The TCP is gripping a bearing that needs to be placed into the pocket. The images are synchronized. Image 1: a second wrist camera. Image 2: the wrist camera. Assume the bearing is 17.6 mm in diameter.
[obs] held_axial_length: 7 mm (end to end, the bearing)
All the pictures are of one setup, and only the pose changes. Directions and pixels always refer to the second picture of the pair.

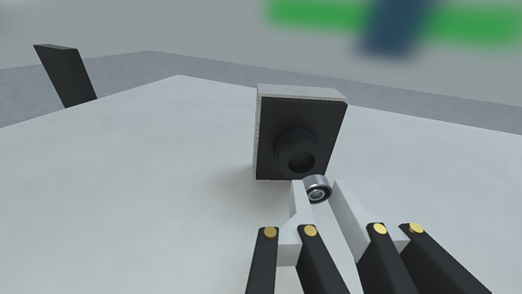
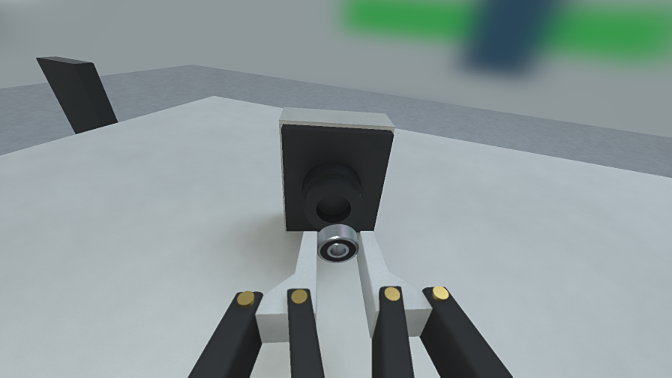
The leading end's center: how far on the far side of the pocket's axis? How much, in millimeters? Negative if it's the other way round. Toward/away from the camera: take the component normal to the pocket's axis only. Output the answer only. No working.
-3.3
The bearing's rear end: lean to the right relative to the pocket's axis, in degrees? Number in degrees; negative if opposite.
0.3
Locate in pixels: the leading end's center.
(336, 238)
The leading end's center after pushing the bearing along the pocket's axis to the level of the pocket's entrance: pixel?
(334, 204)
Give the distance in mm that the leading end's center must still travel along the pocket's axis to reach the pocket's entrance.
24.9 mm

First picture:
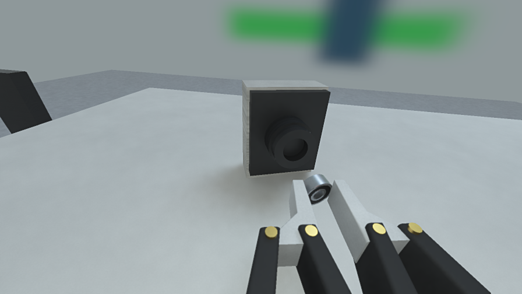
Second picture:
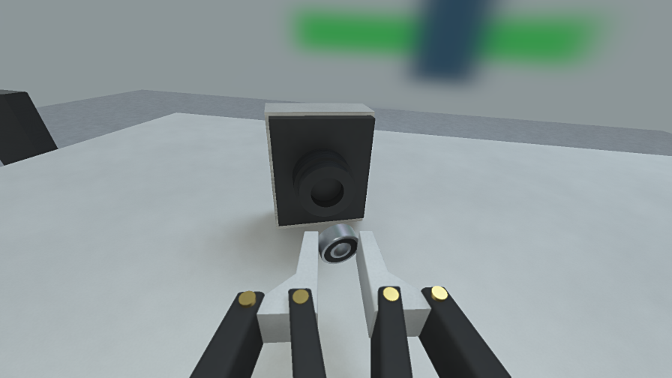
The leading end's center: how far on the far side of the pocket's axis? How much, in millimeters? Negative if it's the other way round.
2.5
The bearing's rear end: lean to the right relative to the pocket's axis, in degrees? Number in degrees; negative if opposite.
5.1
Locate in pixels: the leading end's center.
(335, 238)
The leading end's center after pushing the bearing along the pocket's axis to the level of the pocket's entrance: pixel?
(322, 198)
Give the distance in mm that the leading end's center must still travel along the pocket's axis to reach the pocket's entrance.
33.7 mm

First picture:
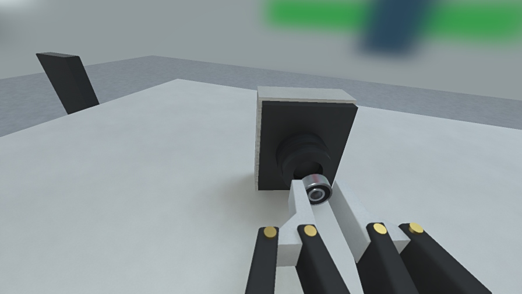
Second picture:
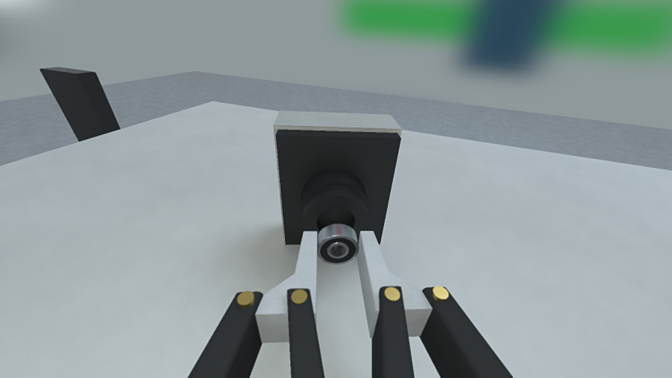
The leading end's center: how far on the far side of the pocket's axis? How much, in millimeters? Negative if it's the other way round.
0.2
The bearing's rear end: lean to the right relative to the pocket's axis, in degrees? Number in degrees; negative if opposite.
0.3
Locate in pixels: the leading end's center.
(337, 239)
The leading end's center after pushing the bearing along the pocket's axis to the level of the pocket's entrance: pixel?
(335, 223)
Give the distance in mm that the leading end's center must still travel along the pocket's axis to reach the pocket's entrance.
10.8 mm
